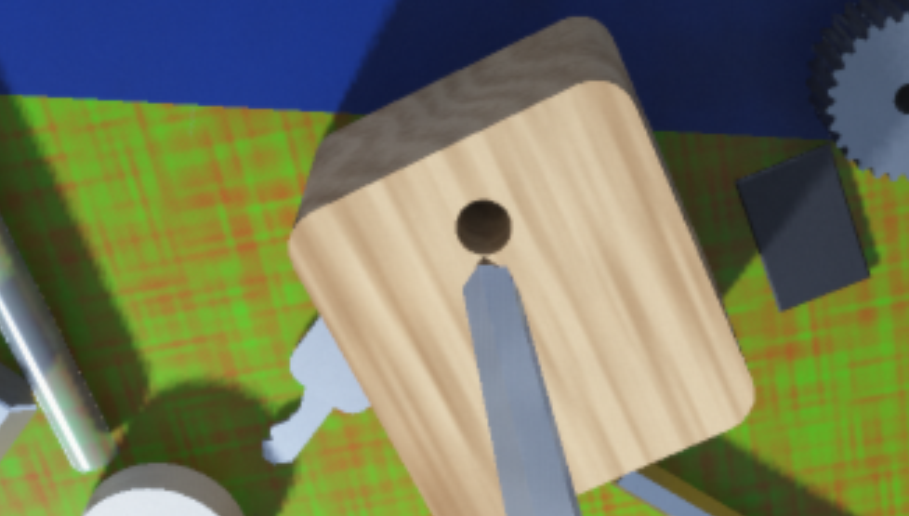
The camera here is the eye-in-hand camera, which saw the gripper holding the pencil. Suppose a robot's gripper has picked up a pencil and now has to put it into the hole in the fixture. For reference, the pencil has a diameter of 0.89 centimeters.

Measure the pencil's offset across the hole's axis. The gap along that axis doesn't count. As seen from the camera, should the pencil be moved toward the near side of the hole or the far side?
far
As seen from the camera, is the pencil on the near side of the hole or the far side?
near
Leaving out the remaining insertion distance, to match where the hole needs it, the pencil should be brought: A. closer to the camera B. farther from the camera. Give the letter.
B
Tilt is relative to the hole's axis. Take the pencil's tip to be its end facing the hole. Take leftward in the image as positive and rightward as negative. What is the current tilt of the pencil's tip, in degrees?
4°
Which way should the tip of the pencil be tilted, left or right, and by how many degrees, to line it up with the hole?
Right, 4 degrees
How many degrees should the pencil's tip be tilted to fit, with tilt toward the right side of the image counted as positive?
4°
